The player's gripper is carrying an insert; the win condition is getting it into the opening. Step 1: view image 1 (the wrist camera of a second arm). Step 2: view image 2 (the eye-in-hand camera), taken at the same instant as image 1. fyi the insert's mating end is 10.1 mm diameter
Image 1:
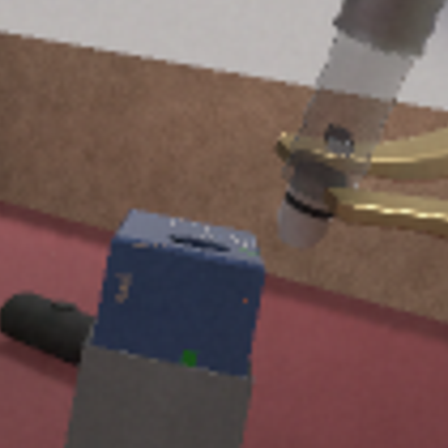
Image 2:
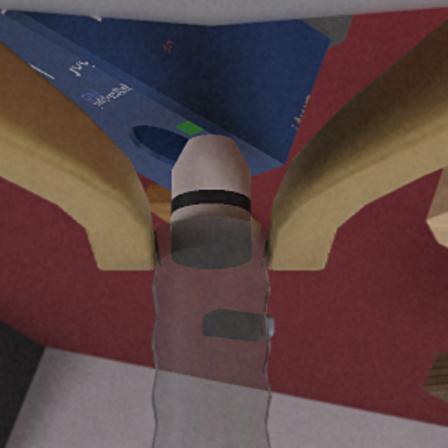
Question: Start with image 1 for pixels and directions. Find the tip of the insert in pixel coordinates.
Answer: [295, 240]

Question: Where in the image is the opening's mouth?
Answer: [198, 243]

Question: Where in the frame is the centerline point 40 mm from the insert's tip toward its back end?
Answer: [371, 54]

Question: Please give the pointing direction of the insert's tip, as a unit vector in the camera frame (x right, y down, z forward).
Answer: [-0.28, 0.89, 0.35]

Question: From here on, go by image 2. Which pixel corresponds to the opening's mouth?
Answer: [169, 148]

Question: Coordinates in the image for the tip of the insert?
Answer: [211, 143]

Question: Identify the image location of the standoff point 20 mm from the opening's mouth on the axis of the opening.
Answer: [120, 274]

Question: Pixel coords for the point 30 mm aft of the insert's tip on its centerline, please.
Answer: [211, 373]

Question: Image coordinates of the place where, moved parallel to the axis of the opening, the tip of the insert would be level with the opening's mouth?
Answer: [221, 116]

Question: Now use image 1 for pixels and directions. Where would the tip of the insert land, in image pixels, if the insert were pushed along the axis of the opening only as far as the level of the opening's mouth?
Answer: [291, 260]

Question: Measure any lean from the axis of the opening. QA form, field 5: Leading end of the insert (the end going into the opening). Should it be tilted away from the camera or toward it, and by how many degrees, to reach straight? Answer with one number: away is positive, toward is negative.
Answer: -17°

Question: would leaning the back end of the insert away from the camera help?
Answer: yes

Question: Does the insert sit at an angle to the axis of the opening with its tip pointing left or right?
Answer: Left

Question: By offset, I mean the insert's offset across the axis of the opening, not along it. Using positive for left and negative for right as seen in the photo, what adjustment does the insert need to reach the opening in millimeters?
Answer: +18.1 mm

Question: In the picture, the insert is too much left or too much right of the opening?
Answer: Too much right

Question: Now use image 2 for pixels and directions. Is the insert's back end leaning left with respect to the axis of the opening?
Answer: No

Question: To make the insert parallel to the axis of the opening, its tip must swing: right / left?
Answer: Right
